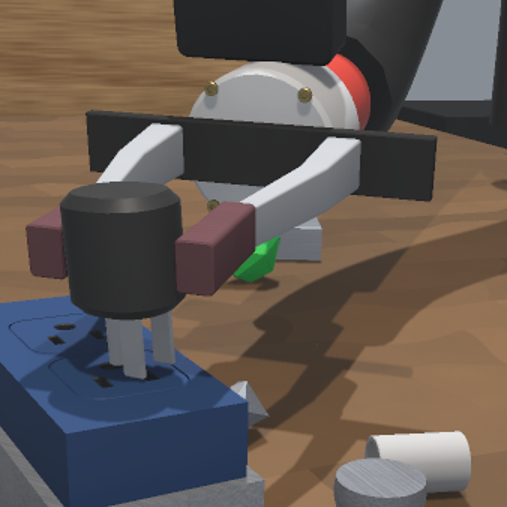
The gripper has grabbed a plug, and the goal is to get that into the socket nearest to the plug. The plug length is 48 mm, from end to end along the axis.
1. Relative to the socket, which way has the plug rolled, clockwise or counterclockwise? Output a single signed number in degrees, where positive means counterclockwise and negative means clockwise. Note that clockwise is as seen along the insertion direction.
28.9
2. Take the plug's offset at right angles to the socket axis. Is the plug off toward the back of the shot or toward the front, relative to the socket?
Toward the back
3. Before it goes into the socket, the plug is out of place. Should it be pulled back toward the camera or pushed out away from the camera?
Pulled back
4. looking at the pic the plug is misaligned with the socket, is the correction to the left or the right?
to the left
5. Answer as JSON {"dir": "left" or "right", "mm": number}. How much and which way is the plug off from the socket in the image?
{"dir": "right", "mm": 5}
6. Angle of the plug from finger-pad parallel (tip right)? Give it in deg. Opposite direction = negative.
3.6
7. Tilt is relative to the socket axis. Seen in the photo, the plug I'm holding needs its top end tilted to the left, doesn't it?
No
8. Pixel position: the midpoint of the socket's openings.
x=118, y=372
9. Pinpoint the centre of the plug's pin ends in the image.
x=135, y=366
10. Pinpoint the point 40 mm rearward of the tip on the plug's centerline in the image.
x=121, y=220
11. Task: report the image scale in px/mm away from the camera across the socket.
1.3
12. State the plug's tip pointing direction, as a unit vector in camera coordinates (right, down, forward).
[0.03, 0.91, 0.41]
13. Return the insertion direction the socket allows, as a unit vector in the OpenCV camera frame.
[-0.04, 0.92, 0.40]
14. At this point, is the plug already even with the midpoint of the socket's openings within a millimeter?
Yes
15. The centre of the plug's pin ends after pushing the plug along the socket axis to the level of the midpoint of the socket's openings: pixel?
x=135, y=369
